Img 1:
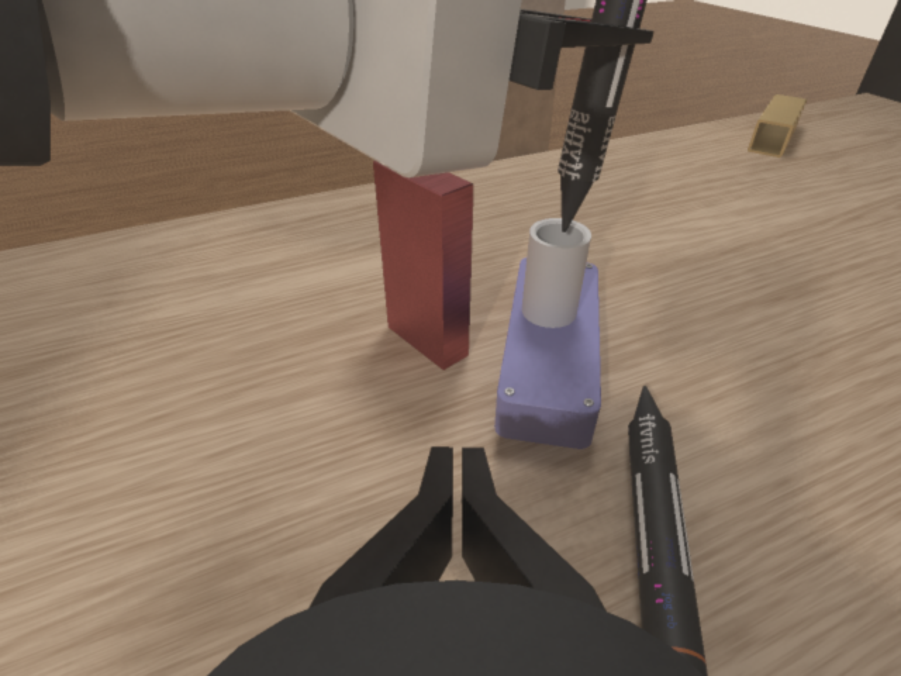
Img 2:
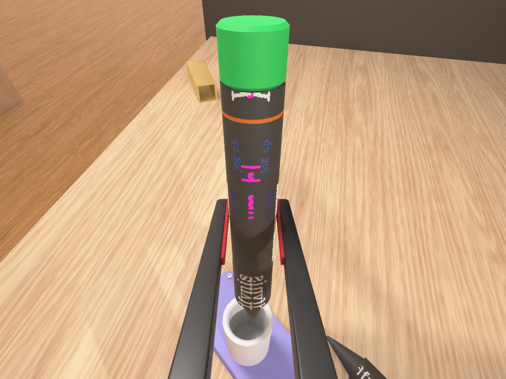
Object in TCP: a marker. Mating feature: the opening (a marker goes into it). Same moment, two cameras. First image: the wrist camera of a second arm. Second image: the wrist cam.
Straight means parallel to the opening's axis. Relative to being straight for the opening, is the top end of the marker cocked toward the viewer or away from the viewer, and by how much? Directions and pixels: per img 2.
Away from the viewer, 8°
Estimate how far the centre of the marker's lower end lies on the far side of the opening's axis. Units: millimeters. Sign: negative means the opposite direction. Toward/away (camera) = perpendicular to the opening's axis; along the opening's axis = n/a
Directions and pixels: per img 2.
-1.1
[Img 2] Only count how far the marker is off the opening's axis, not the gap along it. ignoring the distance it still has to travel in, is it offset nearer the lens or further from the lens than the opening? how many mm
nearer the lens, 1.1 mm
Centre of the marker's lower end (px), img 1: [563, 231]
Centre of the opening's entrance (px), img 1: [560, 232]
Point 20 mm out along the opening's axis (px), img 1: [566, 192]
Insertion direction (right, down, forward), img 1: [0.00, 0.77, 0.64]
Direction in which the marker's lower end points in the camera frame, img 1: [-0.11, 0.82, 0.56]
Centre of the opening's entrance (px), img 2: [247, 318]
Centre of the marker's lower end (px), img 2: [252, 319]
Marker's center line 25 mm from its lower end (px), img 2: [252, 294]
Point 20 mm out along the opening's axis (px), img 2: [247, 304]
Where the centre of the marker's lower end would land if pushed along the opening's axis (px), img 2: [252, 320]
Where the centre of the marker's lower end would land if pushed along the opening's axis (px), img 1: [563, 235]
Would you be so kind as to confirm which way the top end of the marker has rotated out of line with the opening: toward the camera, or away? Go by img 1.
Away
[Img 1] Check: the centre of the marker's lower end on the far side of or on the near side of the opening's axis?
Near side
